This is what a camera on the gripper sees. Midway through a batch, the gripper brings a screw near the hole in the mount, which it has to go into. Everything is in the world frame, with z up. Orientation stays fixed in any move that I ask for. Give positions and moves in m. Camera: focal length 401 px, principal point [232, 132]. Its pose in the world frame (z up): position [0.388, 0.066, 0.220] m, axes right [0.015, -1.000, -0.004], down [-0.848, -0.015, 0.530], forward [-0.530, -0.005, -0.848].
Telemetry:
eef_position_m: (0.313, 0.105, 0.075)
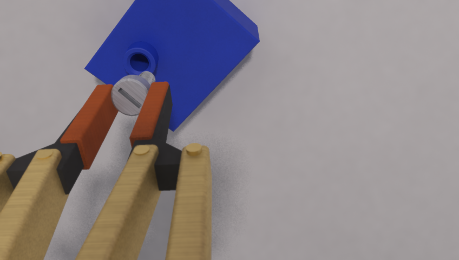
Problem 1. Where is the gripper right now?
(0.313, 0.105, 0.075)
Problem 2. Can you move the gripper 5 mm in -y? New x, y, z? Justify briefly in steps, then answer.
Now at (0.313, 0.105, 0.075)
Move by (0.000, -0.005, 0.000)
x: 0.313 + 0.000 = 0.313
y: 0.105 - 0.005 = 0.100
z: 0.075 + 0.000 = 0.075
Answer: (0.313, 0.100, 0.075)
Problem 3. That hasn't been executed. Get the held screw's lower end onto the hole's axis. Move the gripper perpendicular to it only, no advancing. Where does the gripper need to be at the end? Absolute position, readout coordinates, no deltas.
(0.314, 0.112, 0.075)
